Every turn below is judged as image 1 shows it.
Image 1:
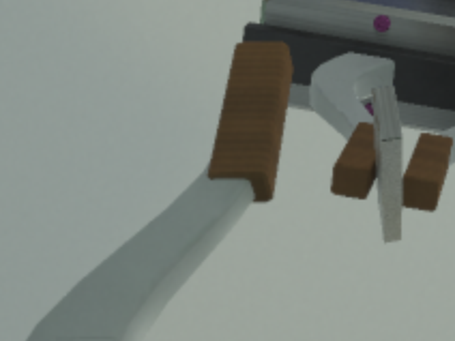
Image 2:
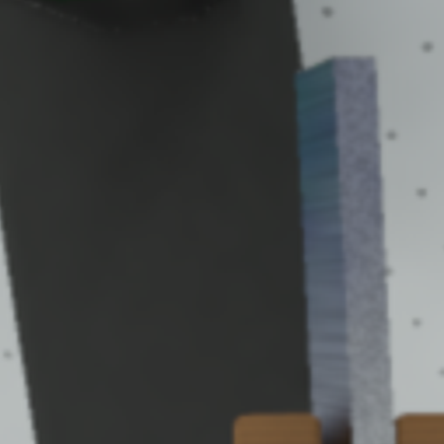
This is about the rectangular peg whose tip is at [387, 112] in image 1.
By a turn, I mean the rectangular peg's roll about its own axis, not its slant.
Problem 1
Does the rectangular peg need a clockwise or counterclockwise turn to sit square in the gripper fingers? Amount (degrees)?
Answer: Clockwise, 21.1 deg
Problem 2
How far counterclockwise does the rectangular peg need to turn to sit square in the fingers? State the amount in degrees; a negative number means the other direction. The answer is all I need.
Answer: -21.1
